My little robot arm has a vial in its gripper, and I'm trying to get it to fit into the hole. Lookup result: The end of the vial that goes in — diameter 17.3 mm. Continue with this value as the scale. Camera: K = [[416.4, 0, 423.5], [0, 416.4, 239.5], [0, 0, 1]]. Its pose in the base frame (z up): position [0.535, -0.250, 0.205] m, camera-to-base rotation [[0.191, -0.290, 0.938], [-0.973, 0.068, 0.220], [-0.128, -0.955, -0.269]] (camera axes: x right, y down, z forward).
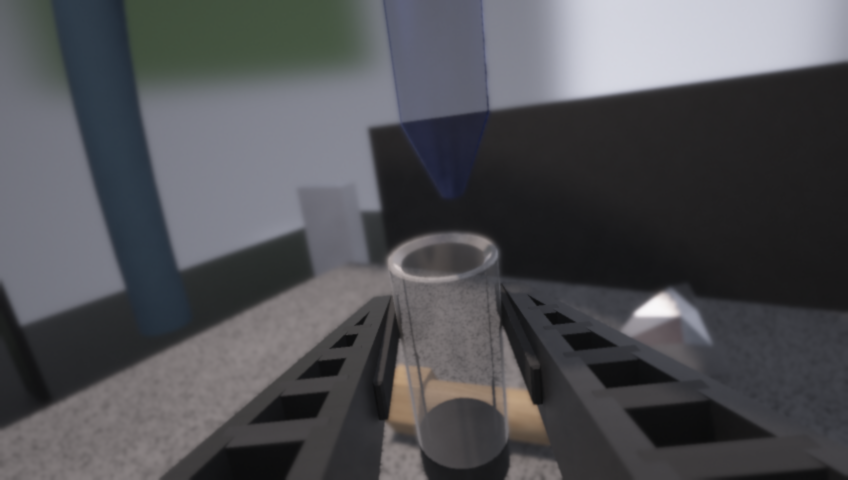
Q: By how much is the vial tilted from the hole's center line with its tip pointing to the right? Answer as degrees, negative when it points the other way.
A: 0
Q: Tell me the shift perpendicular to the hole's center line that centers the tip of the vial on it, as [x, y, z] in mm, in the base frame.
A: [-2.8, 3.1, -0.3]
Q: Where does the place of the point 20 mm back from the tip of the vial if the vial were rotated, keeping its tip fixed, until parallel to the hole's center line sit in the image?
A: (442, 93)
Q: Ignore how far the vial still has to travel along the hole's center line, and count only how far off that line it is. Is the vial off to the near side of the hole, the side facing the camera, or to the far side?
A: far
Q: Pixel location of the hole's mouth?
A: (441, 253)
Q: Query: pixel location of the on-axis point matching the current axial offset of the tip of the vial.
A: (435, 200)
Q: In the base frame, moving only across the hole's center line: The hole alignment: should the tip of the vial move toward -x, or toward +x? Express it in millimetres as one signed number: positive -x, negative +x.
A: 2.8
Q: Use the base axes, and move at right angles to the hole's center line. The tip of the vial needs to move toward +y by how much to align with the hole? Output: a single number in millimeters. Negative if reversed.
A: 3.1
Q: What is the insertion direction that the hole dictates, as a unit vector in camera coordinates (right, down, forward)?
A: [0.12, 0.92, 0.38]
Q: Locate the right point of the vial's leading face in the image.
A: (462, 193)
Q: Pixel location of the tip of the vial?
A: (452, 195)
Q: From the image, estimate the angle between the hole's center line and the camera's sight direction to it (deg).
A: 65
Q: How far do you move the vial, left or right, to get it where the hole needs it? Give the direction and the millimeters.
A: 3.5 mm left
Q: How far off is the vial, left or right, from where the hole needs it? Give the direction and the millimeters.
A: 3.5 mm right
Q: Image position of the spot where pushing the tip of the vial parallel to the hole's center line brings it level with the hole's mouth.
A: (457, 247)
